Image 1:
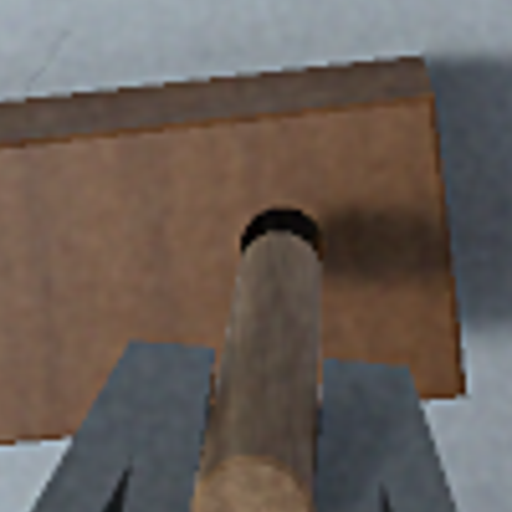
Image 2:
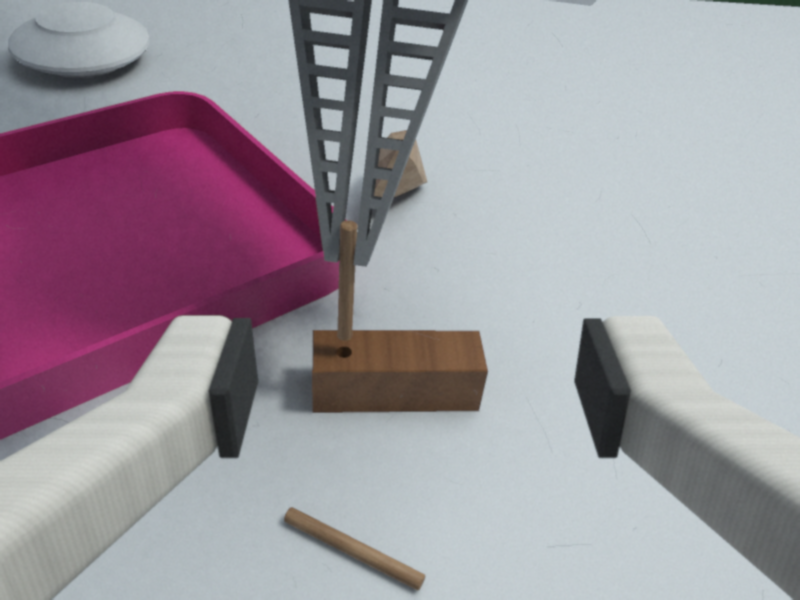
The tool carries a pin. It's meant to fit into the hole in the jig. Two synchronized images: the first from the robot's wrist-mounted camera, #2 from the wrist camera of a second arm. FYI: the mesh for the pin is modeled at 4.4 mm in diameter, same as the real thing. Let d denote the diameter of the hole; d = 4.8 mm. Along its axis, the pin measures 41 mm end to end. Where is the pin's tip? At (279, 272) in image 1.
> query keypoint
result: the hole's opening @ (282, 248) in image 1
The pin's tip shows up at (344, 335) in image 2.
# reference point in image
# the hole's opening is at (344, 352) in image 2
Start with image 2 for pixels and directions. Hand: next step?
It's lined up and straight, so slide it straight in.
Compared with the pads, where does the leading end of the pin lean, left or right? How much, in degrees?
0 degrees
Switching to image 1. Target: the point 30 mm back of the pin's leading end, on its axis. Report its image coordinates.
(261, 432)
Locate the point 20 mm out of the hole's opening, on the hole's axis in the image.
(272, 334)
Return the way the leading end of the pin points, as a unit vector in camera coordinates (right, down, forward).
[0.02, -0.10, 0.99]
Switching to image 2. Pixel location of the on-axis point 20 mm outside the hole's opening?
(346, 303)
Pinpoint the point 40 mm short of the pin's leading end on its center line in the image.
(348, 226)
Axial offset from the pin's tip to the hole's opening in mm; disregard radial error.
7 mm
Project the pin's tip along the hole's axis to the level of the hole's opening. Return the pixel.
(344, 352)
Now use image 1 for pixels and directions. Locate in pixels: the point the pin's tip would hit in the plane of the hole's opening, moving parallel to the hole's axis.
(282, 245)
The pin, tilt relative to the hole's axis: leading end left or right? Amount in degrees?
0 degrees
